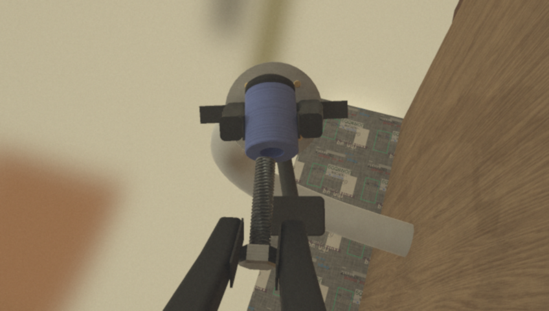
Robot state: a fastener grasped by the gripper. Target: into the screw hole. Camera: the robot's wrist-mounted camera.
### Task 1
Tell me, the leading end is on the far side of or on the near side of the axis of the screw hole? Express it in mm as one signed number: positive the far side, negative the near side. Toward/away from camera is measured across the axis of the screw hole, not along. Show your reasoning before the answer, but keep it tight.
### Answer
Leading end at (265, 160), screw hole at (271, 152)
Gap along the axis ≈ 1.6 mm
Pushed straight in, it lands at (265, 156)
Its miss has a component of 3.5 px to the far side
Scale that way ≈ 1.06 px/mm
Offset = 3.5 / 1.06 = 3.3 mm
So: 3.3

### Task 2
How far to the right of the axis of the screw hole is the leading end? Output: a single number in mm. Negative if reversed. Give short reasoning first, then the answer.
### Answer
Leading end at (265, 160), screw hole at (271, 152)
Gap along the axis ≈ 1.6 mm
Pushed straight in, it lands at (265, 156)
Its miss has a component of 6.3 px left
Scale that way ≈ 2.59 px/mm
Offset = 6.3 / 2.59 = 2.4 mm
So: -2.4

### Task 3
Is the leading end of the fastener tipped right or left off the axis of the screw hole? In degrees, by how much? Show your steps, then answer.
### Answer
Leading end at (265, 160)
30 mm back along its center line: (260, 236)
If it were straight, that would be at (267, 237)
The difference has a component of 7.1 px left
At about 2.82 px/mm, that's 7.1 / 2.82 = 2.5 mm
Its rear end leans asin(2.5 / 30) = 5° that way, so its leading end points right
So: right, 5 degrees

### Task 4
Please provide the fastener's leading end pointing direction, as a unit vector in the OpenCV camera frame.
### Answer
[0.06, -0.89, 0.45]

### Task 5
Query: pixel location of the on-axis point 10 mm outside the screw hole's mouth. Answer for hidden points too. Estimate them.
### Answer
(272, 177)
